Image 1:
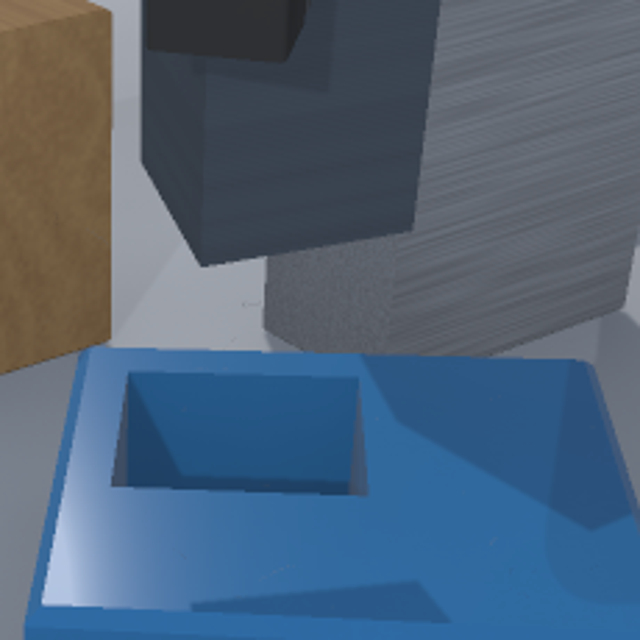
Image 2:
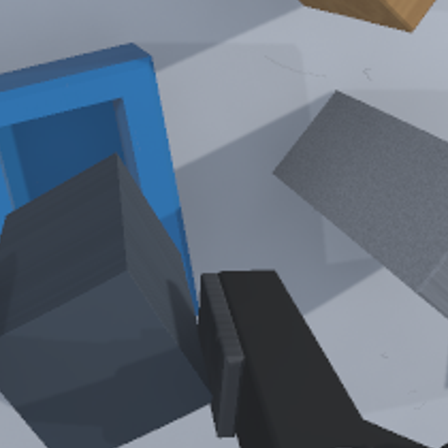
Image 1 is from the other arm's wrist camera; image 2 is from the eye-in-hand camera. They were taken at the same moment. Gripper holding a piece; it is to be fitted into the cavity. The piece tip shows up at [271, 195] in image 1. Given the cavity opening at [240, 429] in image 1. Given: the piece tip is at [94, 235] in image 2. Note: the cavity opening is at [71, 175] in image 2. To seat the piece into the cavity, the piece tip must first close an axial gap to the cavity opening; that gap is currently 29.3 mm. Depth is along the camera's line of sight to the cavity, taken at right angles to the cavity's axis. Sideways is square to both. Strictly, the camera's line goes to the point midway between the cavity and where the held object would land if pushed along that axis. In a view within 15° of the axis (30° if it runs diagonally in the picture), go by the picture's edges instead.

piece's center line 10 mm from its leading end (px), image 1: [276, 111]
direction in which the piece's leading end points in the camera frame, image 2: [-0.01, -0.25, 0.97]
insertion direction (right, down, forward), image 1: [0.04, 0.82, 0.56]
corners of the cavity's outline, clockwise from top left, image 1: [127, 371], [359, 377], [369, 496], [110, 486]
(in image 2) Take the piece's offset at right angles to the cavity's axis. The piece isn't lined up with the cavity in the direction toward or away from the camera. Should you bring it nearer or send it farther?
Nearer
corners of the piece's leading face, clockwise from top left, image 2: [6, 215], [116, 151], [180, 253], [73, 310]
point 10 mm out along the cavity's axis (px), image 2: [77, 190]
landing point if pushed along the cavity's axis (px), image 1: [257, 430]
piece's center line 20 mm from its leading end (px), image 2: [94, 286]
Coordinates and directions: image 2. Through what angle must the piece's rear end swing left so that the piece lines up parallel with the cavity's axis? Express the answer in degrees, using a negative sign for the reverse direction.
-9
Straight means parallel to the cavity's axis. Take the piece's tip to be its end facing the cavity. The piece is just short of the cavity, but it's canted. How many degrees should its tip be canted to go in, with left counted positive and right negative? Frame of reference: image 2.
+9°
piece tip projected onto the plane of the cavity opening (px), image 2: [73, 184]
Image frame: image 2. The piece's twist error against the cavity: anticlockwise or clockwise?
The twist error is anticlockwise.
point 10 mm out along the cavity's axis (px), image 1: [244, 353]
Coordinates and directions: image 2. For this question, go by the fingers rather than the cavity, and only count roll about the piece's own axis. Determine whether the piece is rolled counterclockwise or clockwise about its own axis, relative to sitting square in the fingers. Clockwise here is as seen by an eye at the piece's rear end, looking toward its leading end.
counterclockwise
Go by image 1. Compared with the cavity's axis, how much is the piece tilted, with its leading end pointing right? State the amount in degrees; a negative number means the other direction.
0
